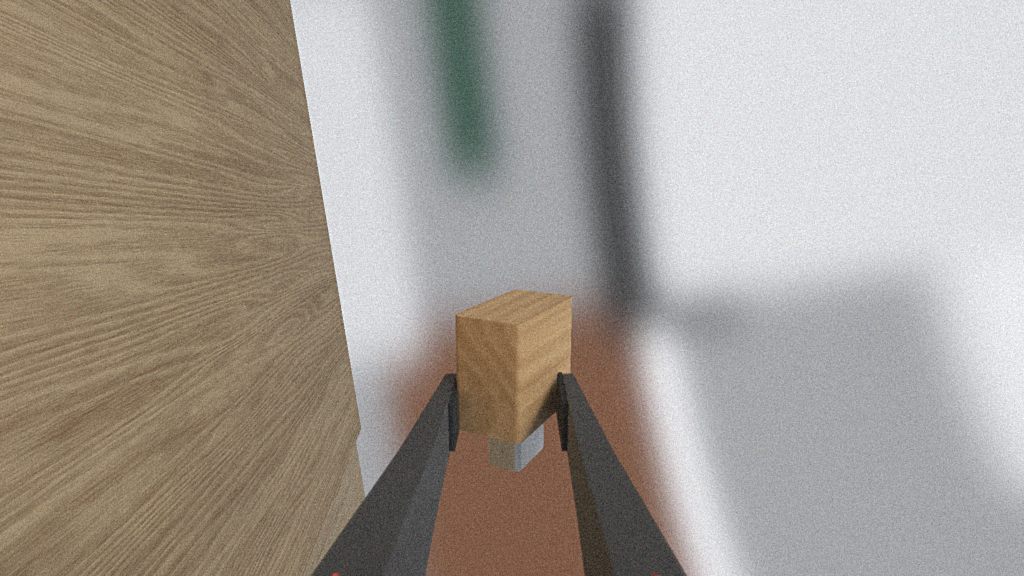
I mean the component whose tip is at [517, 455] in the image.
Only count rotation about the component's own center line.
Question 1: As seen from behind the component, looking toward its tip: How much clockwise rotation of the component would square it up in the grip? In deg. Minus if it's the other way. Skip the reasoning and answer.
-27.4
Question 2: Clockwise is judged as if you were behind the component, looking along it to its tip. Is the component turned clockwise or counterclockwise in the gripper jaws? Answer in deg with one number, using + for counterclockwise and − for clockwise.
-27.4
